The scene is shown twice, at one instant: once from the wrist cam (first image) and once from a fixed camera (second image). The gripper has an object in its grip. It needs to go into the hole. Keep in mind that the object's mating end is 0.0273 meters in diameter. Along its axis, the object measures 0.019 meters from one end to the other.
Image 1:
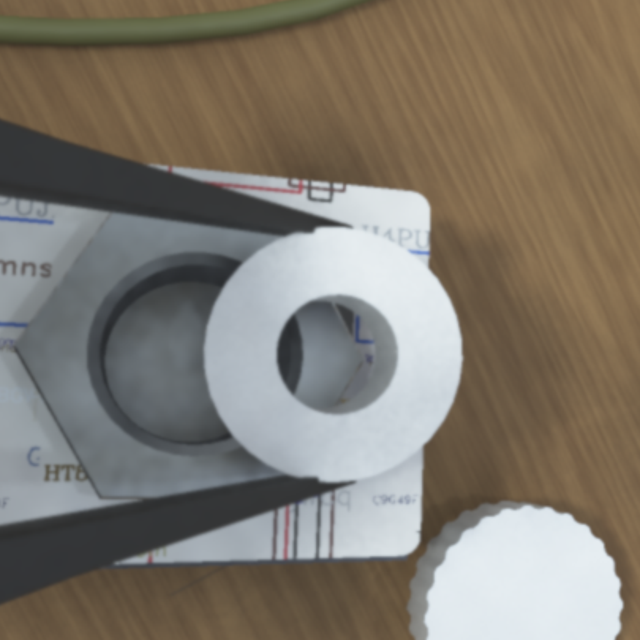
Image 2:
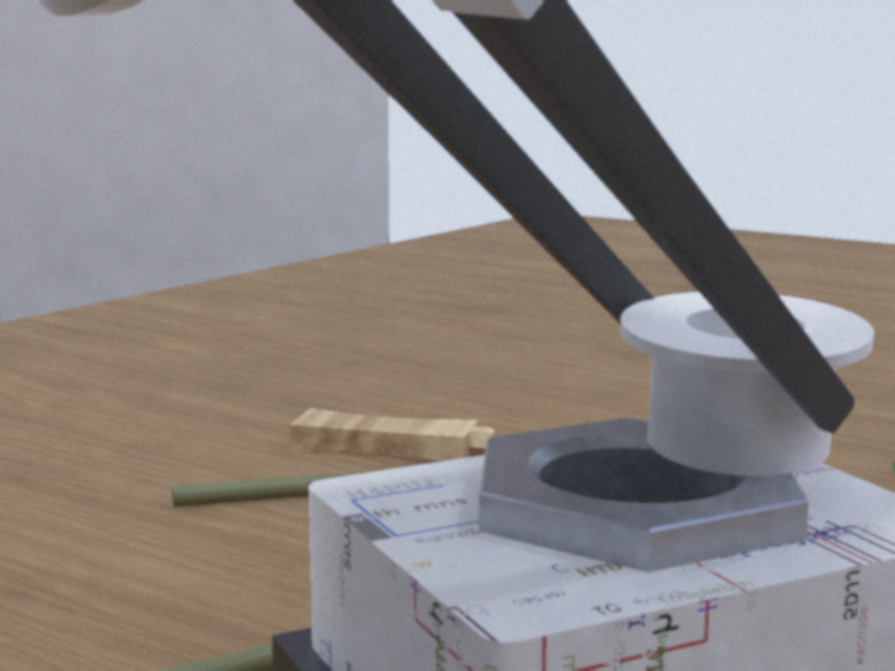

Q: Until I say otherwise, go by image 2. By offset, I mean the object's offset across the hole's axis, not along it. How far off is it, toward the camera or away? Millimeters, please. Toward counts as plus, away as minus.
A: -12 mm
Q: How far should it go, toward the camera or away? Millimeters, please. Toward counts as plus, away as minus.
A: +12 mm
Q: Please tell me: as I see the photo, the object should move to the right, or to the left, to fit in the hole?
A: To the left
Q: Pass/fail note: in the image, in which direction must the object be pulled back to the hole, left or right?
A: Left
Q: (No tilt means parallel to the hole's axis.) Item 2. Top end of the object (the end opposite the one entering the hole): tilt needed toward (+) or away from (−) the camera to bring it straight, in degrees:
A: -4°
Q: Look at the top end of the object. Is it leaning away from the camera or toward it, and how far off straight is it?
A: Toward the camera, 4 degrees
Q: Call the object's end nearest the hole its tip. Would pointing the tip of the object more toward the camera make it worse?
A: No
